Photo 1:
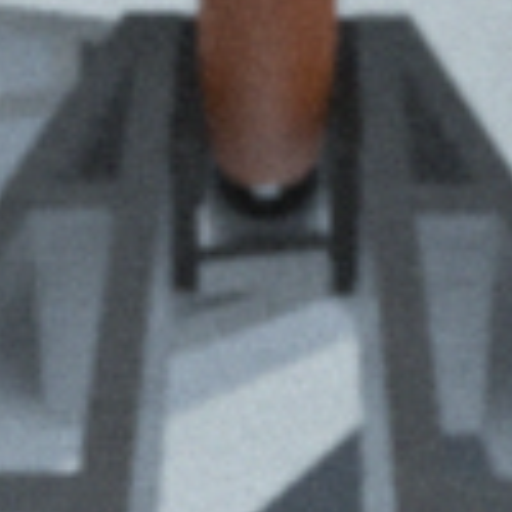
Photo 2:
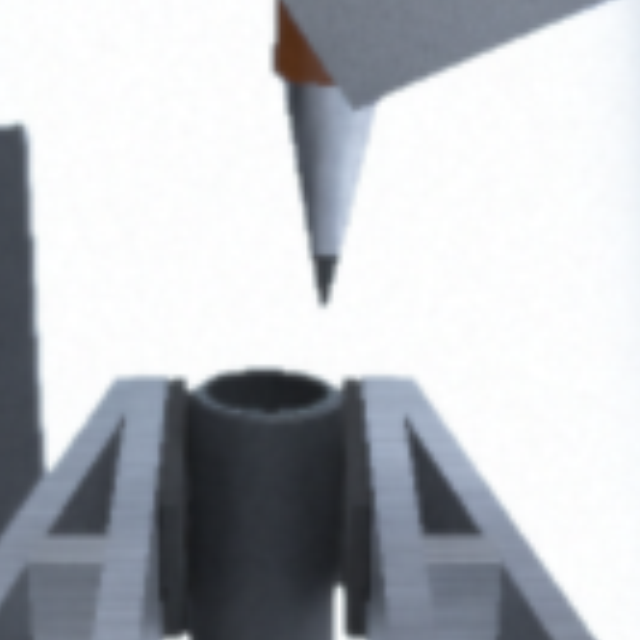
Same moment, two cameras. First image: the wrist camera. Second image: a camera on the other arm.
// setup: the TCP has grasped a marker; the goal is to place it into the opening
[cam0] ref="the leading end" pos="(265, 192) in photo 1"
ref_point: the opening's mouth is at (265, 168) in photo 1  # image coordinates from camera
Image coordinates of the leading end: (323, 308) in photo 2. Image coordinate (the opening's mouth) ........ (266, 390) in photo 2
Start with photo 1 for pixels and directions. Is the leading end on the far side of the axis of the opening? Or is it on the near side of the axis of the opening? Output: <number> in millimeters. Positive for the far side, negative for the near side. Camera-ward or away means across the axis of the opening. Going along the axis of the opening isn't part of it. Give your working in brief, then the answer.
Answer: Photo 1: leading end at (265, 192), opening at (265, 168)
Photo 2: leading end at (323, 308), opening at (266, 390)
Let g be the gap along the axis, d the offset away from photo 1's camera, and s the offset to the right in photo 1
s ≈ 0.0 mm
In photo 1 it looks -2.4 mm out along the axis: 0.29 g + 0.96 d = -2.4
In photo 2 it looks 7.5 mm out along the axis: 0.94 g + 0.02 d + 0.34 s = 7.5
Solving: g = 8.1 mm, d = -4.9 mm
Answer: -4.9
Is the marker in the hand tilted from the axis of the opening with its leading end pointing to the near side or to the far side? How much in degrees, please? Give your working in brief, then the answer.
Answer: If it were straight, the marker would be seen about 16° from end-on
It's seen about 16° from end-on
Its rear end leans 16 - 16 = 0°
Answer: 0 deg
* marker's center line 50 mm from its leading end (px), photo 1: (267, 18)
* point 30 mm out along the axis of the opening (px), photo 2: (273, 70)
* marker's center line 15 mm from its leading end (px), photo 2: (329, 147)
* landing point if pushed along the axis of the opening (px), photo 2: (320, 392)
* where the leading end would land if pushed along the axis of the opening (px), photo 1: (265, 214)
